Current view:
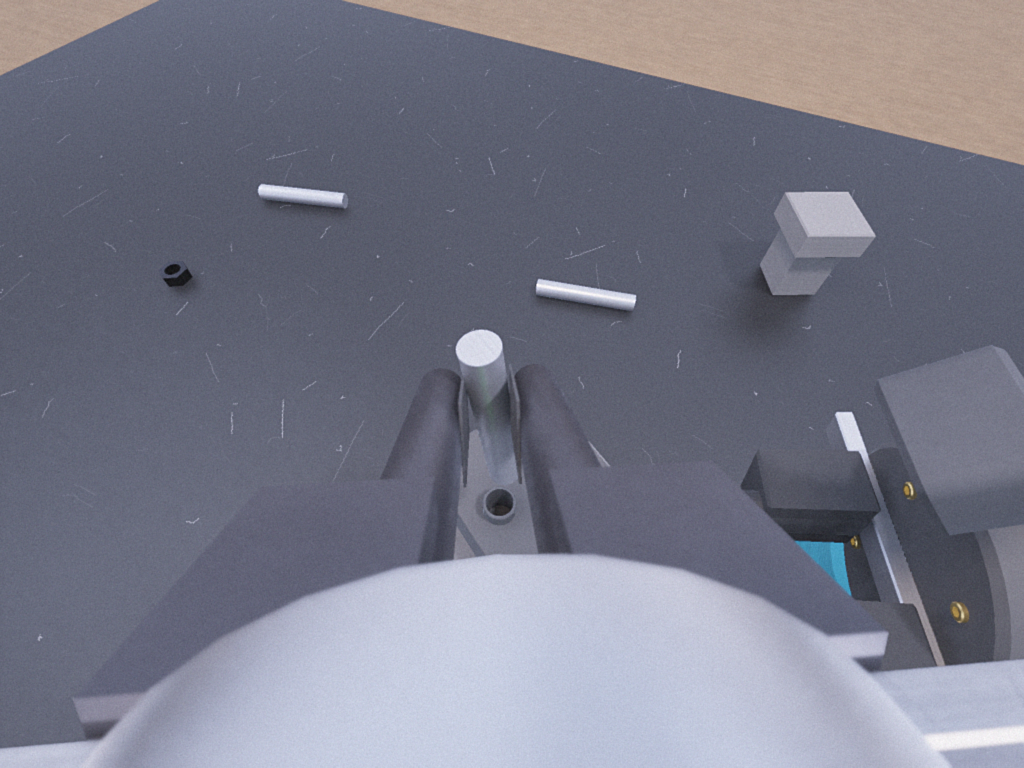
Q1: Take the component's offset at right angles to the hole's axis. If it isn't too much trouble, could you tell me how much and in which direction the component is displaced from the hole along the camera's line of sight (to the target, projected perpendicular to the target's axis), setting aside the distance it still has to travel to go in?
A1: 2.7 mm toward the camera
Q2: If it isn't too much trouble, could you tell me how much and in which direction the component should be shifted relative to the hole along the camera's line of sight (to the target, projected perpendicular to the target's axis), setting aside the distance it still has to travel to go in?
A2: 2.7 mm away from the camera
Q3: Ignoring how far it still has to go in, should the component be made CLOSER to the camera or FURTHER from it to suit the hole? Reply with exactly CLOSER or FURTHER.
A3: FURTHER
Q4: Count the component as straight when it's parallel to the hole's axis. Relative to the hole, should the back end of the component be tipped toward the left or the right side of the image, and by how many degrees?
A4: Toward the right side, 5 degrees
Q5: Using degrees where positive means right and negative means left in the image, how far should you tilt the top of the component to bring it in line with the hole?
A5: 5°
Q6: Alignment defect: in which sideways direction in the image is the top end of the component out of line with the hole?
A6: Left
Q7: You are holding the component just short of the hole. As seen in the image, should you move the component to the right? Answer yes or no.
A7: No
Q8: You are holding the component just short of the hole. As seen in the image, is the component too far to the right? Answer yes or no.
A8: Yes
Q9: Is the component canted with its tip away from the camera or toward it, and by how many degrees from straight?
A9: Tip toward the camera, 3°
